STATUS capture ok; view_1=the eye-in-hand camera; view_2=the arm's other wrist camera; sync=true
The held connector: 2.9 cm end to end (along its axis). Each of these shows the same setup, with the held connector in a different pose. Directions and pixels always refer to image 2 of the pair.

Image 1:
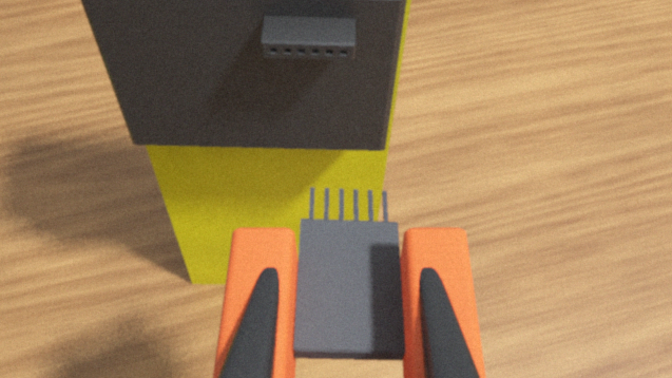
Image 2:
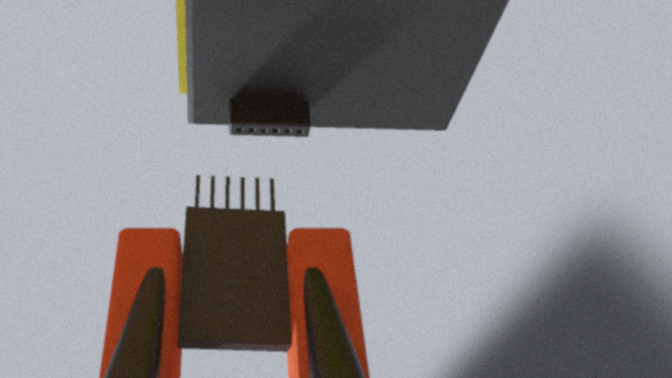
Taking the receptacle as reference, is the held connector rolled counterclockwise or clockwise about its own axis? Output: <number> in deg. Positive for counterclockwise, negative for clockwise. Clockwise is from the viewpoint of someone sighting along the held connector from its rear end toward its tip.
-2
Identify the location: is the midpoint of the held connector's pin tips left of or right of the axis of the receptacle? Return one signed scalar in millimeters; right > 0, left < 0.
-6.8
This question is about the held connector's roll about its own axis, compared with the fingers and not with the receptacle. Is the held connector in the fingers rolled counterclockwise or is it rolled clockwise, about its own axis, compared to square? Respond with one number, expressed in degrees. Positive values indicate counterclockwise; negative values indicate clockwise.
-4
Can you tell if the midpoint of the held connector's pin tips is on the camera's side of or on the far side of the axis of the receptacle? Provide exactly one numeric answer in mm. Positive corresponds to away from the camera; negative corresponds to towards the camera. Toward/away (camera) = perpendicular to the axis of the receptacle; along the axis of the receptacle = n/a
-13.9
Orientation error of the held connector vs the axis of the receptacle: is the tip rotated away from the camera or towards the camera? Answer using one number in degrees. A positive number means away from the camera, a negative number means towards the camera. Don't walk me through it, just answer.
-1
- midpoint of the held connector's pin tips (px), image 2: (235, 177)
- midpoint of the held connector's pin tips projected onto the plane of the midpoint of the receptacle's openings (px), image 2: (235, 88)
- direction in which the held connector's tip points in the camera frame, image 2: [0.00, -0.76, 0.65]

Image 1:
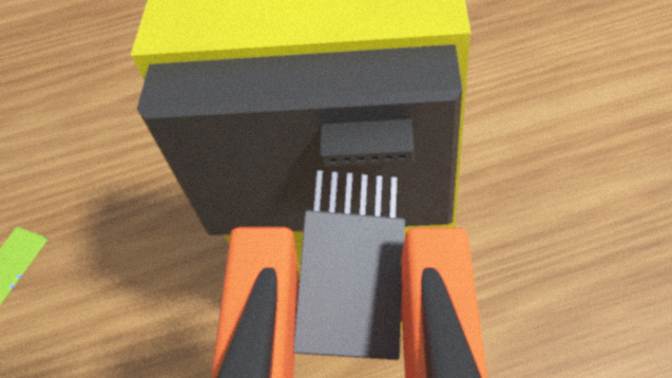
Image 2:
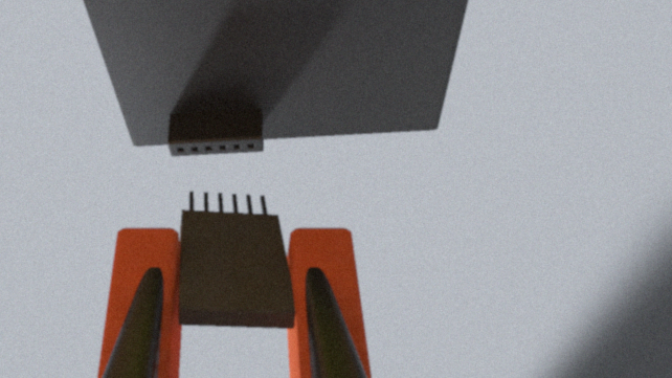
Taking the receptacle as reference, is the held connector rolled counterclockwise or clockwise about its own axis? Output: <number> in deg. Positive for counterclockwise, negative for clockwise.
-13
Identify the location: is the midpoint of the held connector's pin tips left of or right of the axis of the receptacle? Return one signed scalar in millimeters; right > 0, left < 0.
2.2
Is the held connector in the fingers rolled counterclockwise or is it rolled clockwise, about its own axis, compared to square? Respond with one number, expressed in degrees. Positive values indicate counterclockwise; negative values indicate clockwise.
-7
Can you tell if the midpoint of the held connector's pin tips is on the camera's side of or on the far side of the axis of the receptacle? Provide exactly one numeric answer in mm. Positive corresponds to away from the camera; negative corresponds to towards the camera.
5.0
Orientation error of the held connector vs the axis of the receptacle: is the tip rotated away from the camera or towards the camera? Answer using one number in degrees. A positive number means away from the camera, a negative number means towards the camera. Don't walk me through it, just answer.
20
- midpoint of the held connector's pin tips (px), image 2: (227, 194)
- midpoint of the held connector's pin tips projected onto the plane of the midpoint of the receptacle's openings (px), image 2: (227, 164)
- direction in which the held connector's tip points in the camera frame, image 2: [-0.06, -0.46, 0.89]

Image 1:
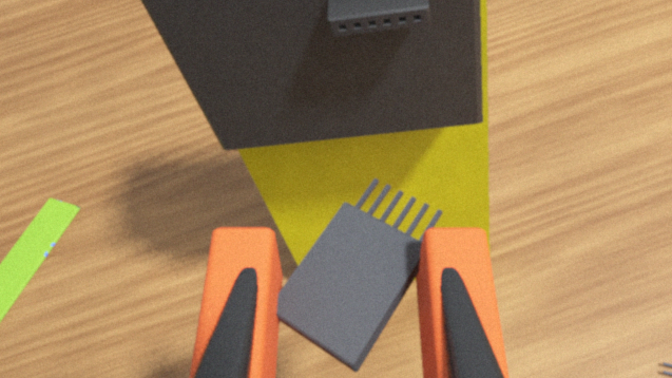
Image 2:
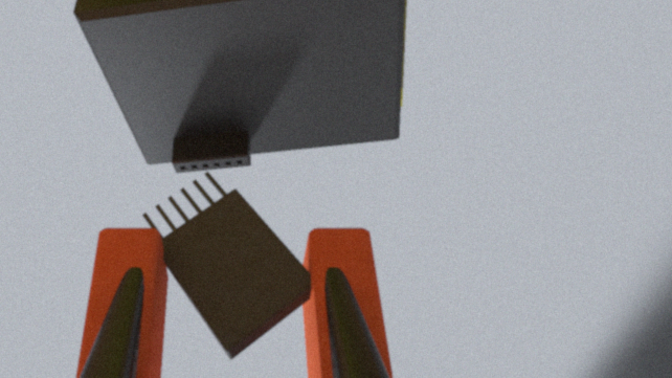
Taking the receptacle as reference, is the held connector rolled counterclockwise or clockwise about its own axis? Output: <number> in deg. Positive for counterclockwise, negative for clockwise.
0
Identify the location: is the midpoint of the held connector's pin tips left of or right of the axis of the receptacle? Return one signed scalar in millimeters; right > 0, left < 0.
-6.5
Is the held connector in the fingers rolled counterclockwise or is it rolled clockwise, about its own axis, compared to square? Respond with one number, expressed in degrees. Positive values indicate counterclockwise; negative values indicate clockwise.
12
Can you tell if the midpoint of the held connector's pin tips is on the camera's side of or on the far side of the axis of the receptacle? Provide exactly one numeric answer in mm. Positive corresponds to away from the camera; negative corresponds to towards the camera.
-20.6
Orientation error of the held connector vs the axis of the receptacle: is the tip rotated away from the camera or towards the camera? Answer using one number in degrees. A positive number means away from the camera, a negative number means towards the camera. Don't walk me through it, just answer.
11
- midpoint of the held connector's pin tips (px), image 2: (176, 193)
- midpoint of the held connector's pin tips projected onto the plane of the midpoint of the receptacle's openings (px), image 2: (182, 103)
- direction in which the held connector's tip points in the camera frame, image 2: [-0.56, -0.54, 0.63]

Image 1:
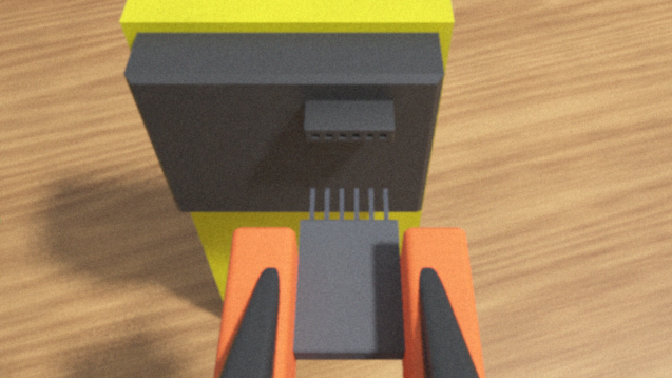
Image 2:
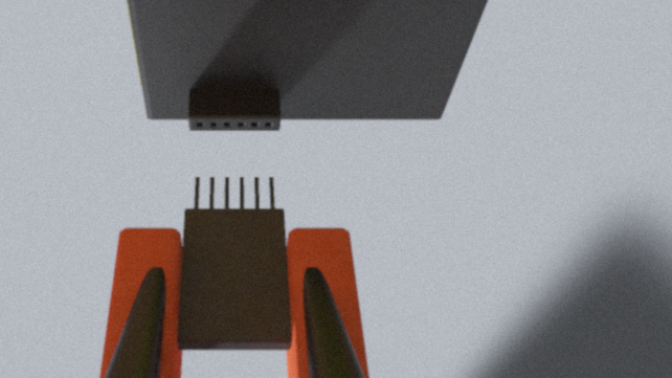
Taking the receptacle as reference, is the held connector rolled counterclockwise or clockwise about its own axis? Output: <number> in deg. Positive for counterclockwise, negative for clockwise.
0
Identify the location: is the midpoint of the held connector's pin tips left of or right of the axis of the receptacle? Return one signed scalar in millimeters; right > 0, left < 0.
0.0
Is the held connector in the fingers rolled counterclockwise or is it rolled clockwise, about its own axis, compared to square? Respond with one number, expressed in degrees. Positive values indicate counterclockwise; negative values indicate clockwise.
0
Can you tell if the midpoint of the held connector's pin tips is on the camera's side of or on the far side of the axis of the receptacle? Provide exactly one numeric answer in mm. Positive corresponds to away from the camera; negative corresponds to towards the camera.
0.0
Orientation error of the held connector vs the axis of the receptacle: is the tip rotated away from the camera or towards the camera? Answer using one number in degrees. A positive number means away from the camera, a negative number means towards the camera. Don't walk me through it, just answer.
0
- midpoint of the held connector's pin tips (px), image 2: (234, 178)
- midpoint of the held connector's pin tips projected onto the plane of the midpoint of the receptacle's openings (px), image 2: (234, 124)
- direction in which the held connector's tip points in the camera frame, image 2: [0.00, -0.75, 0.66]

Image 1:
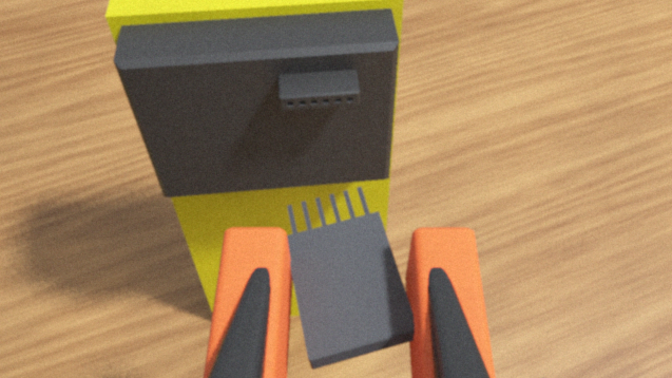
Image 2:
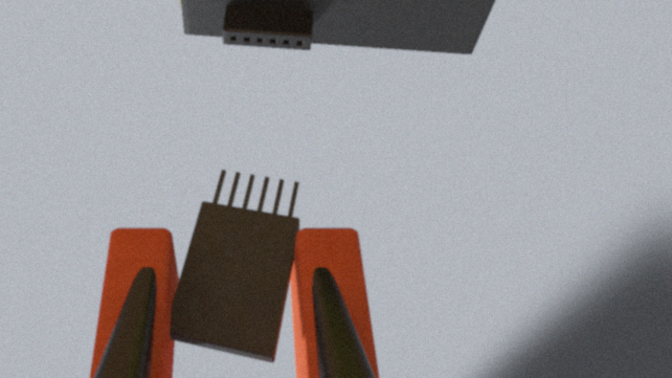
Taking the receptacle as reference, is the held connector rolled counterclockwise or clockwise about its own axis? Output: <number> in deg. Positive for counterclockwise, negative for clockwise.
5
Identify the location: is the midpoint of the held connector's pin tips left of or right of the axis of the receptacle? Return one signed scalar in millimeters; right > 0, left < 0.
1.0
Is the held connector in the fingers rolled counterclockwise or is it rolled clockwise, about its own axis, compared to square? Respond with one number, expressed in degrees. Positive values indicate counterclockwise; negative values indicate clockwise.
6
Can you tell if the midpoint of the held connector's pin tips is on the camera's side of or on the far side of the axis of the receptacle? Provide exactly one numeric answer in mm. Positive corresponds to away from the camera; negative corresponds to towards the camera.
4.5
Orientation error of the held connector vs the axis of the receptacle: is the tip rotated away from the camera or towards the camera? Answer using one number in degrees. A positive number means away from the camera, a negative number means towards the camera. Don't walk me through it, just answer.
-4
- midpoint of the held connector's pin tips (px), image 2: (259, 176)
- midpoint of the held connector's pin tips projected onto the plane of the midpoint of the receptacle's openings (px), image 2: (270, 57)
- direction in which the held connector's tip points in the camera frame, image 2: [0.23, -0.80, 0.55]

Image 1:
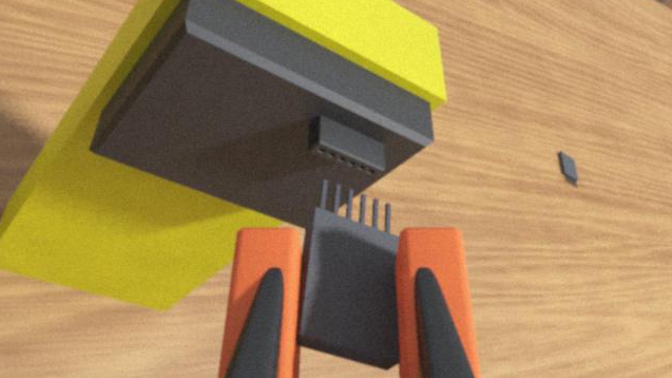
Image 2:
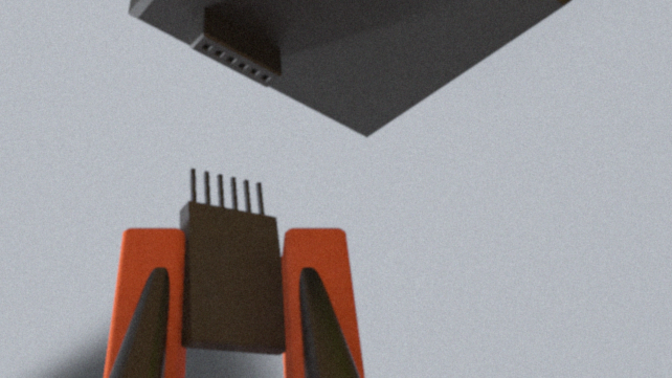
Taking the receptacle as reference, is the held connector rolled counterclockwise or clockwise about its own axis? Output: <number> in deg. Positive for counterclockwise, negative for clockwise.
9
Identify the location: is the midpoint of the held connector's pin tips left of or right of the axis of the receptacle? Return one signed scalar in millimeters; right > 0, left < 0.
-1.8
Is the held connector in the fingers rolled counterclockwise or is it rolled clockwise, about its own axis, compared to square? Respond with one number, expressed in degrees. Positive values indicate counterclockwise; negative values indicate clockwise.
-28
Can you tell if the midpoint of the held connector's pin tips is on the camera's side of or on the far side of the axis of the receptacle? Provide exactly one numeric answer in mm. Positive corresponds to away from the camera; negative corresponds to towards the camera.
12.2
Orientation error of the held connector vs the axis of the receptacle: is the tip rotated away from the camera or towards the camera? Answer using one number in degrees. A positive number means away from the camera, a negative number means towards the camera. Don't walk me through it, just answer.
-3
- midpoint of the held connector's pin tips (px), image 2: (226, 176)
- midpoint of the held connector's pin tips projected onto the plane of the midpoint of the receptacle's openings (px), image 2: (227, 108)
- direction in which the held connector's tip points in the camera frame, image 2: [-0.07, -0.79, 0.61]
